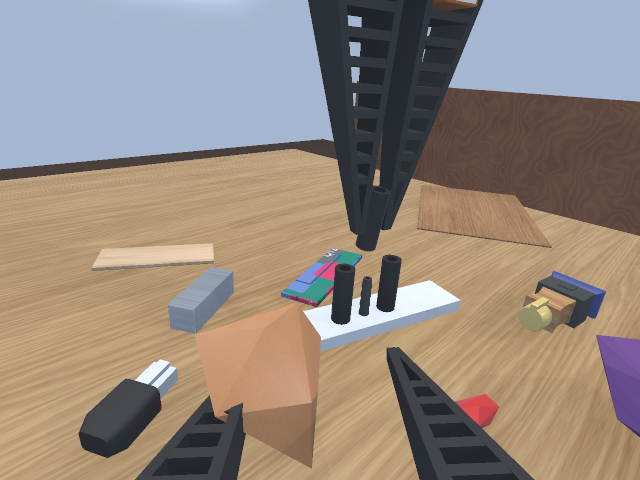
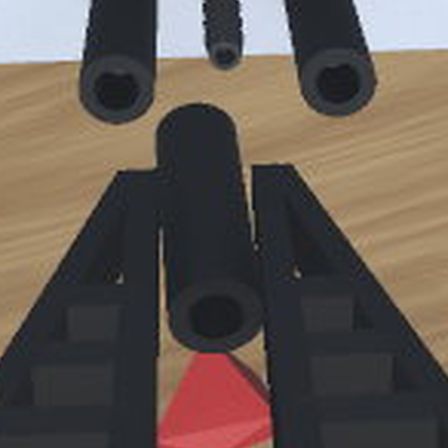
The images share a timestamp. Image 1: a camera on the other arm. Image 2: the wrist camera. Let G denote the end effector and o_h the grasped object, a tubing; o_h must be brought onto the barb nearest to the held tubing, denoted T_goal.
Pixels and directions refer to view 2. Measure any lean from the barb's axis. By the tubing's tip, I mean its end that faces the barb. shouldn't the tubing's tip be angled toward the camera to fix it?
no

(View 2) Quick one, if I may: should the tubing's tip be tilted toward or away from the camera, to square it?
Away

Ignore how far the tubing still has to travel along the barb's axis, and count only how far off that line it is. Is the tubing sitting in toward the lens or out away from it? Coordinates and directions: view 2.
out
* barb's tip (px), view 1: (367, 278)
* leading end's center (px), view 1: (365, 246)
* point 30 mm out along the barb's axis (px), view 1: (373, 226)
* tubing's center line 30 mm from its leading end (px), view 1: (379, 192)
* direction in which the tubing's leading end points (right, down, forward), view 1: [-0.17, 0.87, 0.47]
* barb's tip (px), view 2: (225, 56)
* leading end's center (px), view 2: (195, 134)
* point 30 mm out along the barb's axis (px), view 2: (233, 168)
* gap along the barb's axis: 2.01 cm
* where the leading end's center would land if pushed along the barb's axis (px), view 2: (193, 63)
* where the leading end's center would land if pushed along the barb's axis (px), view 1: (361, 280)

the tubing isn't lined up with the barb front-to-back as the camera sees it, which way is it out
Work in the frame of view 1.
forward, toward the camera

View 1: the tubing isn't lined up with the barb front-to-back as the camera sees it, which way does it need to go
back, away from the camera
